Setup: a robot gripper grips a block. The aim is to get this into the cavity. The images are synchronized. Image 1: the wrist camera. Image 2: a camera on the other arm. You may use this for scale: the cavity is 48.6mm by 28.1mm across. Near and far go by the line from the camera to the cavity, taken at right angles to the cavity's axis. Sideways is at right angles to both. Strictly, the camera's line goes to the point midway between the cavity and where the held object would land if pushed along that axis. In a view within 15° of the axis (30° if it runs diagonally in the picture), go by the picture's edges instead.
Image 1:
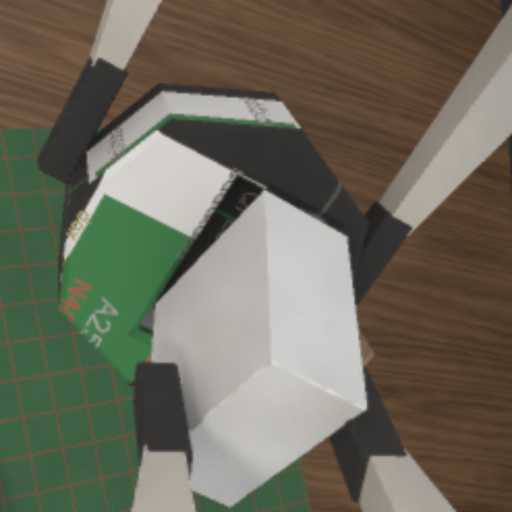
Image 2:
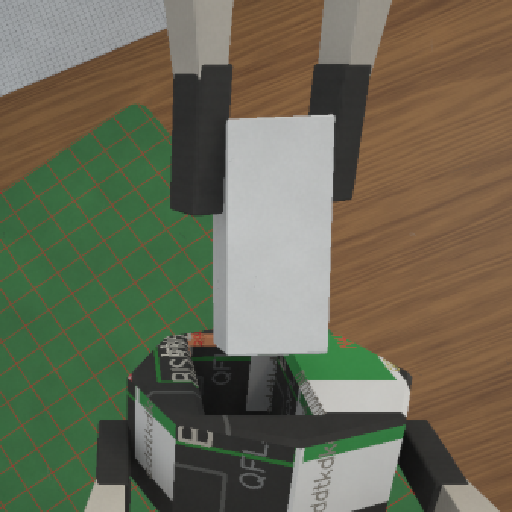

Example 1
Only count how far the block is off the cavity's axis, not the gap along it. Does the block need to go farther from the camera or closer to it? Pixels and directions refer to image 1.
Farther from the camera, by 6.6 mm.
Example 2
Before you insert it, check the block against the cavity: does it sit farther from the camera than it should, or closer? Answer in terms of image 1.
Closer
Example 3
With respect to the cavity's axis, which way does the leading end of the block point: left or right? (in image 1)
Right
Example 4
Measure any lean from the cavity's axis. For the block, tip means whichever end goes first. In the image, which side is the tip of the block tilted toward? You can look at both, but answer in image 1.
Right
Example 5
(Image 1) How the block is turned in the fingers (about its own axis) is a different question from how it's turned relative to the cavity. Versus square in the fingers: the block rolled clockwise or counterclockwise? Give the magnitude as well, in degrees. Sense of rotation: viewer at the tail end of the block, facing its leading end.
28.8° clockwise
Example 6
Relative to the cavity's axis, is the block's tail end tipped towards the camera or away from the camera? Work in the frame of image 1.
Away
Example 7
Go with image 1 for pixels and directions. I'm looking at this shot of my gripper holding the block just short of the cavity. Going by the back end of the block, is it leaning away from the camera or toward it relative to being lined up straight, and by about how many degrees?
Away from the camera, 12.9°
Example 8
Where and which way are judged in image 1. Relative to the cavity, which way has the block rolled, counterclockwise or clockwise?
Clockwise
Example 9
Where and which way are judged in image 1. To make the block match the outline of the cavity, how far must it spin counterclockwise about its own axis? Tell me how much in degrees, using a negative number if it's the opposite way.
+2.8
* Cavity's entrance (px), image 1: (232, 281)
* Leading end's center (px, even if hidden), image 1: (246, 271)
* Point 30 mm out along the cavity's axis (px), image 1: (253, 337)
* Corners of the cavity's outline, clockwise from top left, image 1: (238, 176), (333, 226), (227, 374), (138, 332)
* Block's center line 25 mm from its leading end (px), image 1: (247, 344)
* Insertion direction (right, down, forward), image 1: [0.01, -0.52, 0.85]
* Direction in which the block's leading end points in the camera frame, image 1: [0.13, -0.74, 0.66]
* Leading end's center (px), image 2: (263, 348)
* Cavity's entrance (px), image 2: (246, 372)
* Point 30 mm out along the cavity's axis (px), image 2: (256, 267)
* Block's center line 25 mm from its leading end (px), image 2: (264, 252)
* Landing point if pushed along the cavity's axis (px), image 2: (260, 382)
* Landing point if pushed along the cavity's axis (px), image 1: (239, 254)
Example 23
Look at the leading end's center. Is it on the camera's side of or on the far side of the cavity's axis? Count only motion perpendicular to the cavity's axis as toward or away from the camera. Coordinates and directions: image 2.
Camera's side
